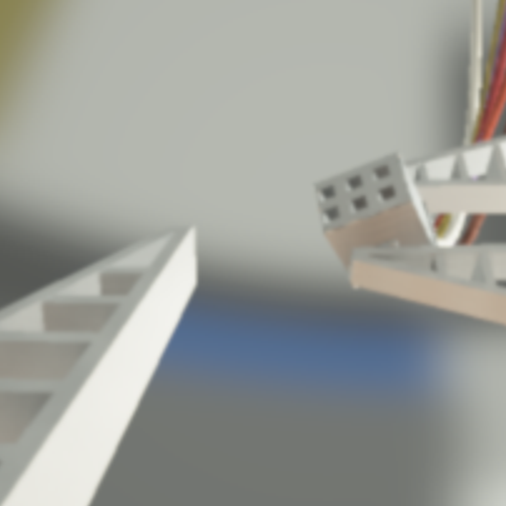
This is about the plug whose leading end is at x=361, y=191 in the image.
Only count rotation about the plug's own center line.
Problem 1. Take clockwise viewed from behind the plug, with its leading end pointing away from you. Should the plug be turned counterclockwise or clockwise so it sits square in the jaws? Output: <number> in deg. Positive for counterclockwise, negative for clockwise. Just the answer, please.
5
